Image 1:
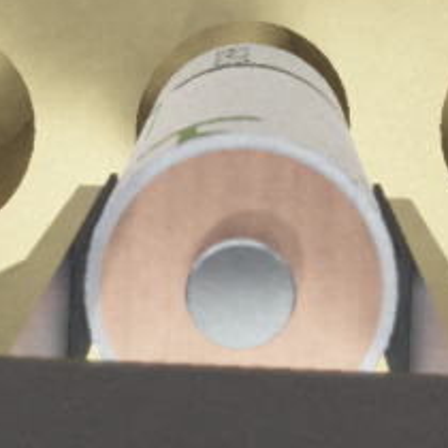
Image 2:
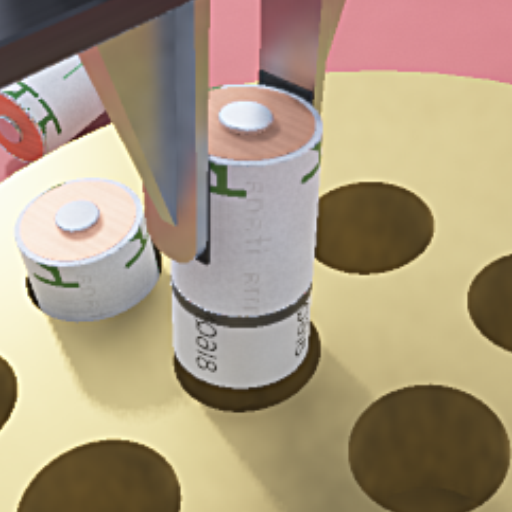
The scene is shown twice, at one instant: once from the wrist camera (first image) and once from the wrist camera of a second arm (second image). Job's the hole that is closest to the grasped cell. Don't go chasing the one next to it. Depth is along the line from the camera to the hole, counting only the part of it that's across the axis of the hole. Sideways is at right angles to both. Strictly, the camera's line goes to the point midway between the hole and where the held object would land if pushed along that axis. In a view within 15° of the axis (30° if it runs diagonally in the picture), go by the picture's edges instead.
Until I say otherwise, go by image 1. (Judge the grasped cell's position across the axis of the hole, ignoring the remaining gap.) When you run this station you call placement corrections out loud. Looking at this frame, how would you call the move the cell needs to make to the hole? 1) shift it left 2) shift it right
2
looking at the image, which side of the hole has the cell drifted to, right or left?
left
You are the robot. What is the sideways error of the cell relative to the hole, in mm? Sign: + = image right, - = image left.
-0.7 mm
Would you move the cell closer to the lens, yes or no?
Yes
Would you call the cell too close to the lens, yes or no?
No
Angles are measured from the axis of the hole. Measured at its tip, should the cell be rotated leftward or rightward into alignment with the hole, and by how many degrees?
Leftward, 8°
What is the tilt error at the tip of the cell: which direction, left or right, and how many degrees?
Right, 8°
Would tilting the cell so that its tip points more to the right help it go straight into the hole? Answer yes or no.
no
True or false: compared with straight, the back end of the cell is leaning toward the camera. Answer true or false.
true
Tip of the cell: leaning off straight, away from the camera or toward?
Away
